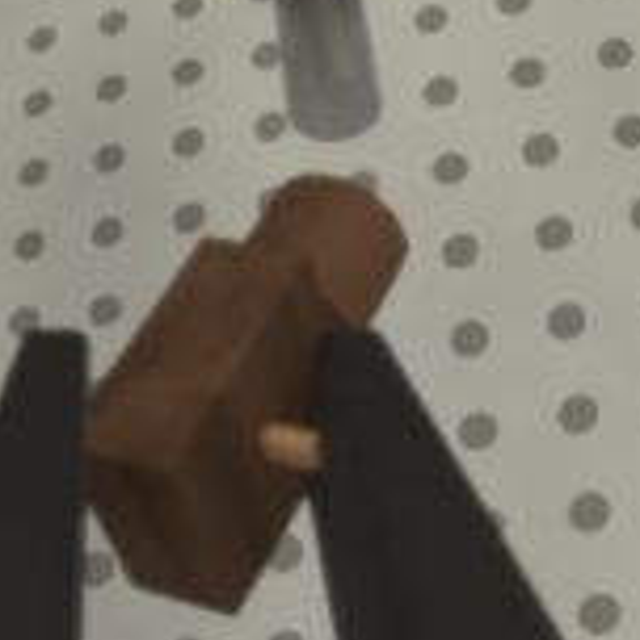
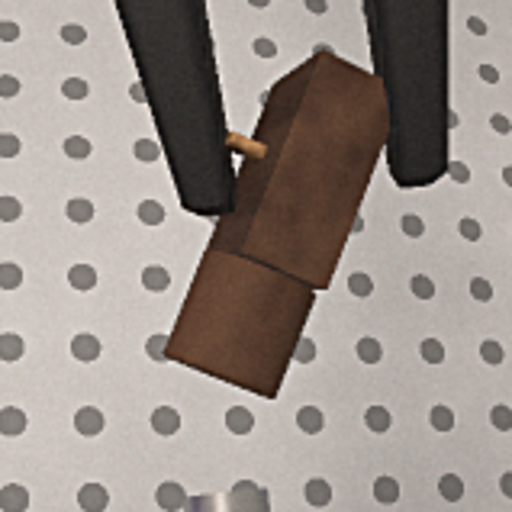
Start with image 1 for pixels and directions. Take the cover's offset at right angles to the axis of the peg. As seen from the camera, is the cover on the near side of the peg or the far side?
far

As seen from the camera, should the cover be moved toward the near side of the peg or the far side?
near

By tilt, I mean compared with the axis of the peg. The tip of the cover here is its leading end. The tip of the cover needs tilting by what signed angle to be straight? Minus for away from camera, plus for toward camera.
+10°

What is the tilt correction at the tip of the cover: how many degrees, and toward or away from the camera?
10° toward the camera

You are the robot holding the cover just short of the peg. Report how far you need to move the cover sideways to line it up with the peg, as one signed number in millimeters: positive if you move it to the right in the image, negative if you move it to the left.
+1 mm

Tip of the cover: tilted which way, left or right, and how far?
28° to the right
